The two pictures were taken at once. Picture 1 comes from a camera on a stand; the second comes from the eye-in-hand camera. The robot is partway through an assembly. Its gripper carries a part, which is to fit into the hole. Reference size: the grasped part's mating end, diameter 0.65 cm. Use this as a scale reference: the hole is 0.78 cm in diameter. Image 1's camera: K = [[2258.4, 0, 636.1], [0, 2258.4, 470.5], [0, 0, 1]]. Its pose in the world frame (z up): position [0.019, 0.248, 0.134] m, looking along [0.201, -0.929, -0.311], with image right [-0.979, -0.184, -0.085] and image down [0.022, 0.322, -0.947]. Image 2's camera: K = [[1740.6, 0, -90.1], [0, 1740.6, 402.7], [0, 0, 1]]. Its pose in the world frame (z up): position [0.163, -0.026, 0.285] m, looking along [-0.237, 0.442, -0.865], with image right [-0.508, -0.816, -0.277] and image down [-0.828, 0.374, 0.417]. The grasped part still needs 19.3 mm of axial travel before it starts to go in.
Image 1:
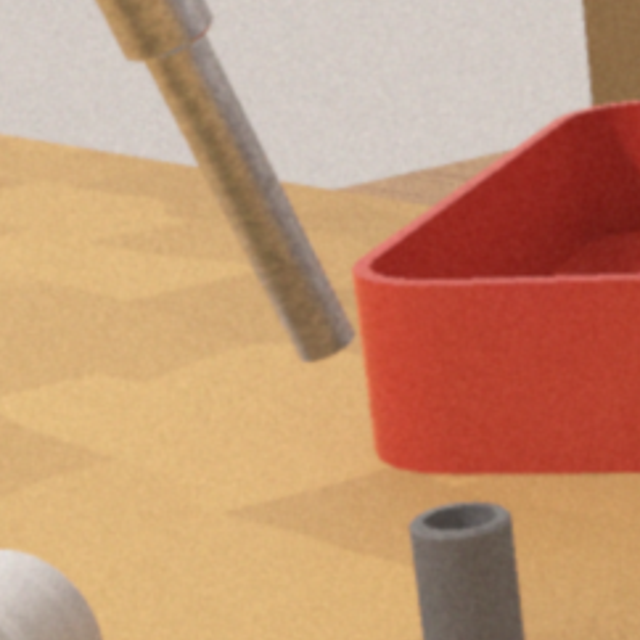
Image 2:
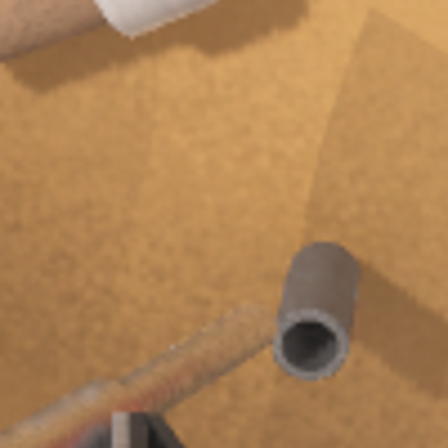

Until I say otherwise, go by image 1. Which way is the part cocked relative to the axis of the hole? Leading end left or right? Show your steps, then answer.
Leading end at [326, 344]
30 mm back along its center line: [197, 90]
If it were straight, that would be at [287, 52]
The difference has a component of 92.4 px left
At about 10.34 px/mm, that's 92.4 / 10.34 = 8.9 mm
Its back end leans asin(8.9 / 30) = 17° that way, so its leading end points right
Answer: Right
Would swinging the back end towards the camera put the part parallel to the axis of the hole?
No
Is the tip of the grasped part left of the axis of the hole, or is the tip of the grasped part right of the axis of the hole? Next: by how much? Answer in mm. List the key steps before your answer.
Leading end at [326, 344], hole at [459, 517]
Gap along the axis ≈ 19.3 mm
Pushed straight in, it lands at [349, 520]
Its miss has a component of 109.6 px left
Scale that way ≈ 9.54 px/mm
Offset = 109.6 / 9.54 = 11.5 mm
Answer: Left, 11.5 mm
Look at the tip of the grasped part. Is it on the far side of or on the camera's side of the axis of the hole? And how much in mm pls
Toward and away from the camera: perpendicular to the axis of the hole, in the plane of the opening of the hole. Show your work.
Image 1: leading end at [326, 344], hole at [459, 517]
Image 2: leading end at [253, 326], hole at [309, 346]
Let g be the gap along the axis, d the offset away from image 1's camera, and s the offset to the right in image 1
s ≈ -11.5 mm
In image 1 it looks 19.4 mm out along the axis: 0.95 g + 0.32 d + 0.01 s = 19.4
In image 2 it looks -1.2 mm out along the axis: 0.4 g - 0.75 d + 0.52 s = -1.2
Solving: g = 19.2 mm, d = 3.9 mm
Answer: Far side, 3.9 mm
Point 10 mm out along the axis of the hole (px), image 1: [449, 426]
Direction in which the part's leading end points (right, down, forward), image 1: [0.35, 0.78, 0.51]
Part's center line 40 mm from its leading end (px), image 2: [88, 428]
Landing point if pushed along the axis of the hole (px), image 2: [268, 273]
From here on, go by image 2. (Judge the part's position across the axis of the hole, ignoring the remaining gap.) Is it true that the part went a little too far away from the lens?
No
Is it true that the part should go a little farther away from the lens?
Yes
